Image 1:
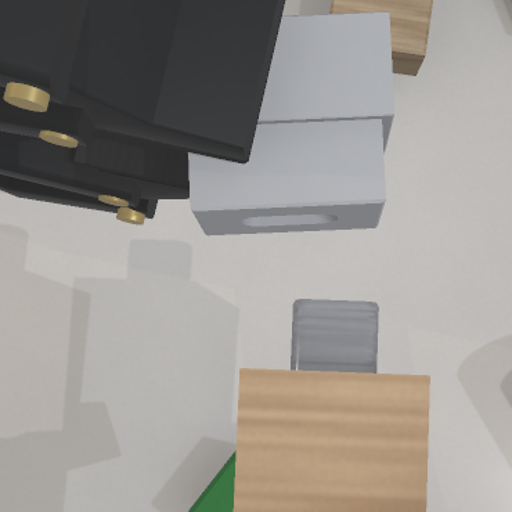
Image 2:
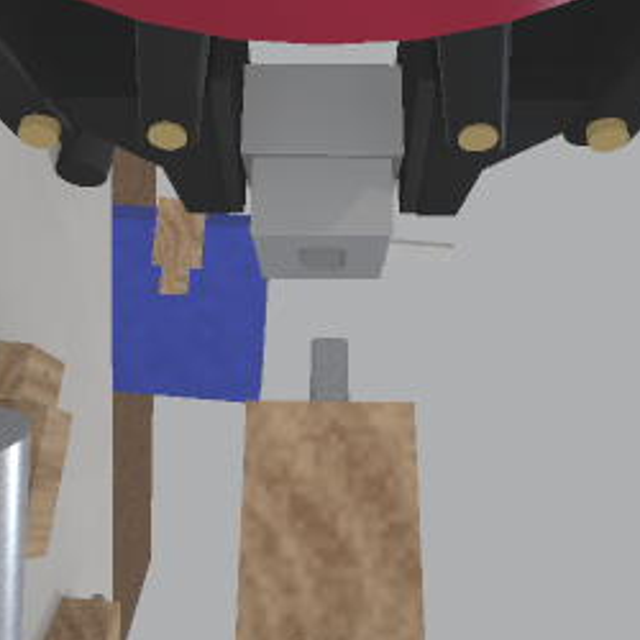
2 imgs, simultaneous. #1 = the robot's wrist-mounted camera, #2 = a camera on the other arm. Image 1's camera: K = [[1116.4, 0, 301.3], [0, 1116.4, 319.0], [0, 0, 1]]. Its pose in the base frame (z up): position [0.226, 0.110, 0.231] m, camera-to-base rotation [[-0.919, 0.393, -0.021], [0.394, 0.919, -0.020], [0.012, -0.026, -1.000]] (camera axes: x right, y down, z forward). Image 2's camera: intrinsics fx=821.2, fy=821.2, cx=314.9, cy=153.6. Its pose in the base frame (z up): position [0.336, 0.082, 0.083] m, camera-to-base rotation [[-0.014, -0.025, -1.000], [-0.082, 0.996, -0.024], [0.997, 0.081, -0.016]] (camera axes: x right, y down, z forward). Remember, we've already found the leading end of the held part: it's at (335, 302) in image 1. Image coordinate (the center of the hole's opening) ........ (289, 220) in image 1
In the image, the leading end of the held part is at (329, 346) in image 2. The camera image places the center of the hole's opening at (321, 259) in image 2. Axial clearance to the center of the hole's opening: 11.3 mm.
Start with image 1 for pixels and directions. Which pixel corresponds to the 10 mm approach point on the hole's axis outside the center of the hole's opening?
(292, 295)
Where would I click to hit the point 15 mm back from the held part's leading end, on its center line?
(331, 417)
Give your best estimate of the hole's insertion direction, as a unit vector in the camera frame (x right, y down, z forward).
[-0.04, -0.99, 0.10]
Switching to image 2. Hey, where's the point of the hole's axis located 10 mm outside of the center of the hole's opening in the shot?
(321, 330)
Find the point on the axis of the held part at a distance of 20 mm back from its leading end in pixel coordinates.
(329, 498)
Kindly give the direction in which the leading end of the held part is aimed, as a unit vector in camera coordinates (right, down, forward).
[0.01, -0.89, 0.45]
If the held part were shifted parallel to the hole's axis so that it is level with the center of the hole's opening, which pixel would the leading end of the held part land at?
(329, 269)
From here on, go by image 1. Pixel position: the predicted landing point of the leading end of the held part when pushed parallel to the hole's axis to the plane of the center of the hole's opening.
(332, 216)
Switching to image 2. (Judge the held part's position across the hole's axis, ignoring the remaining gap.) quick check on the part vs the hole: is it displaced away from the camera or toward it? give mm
away from the camera, 6 mm
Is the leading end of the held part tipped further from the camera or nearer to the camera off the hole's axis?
Further
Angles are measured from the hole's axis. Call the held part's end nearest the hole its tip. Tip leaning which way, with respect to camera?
Away from the camera.
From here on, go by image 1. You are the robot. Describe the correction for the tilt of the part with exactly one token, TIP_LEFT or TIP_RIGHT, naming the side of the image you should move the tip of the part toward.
TIP_LEFT
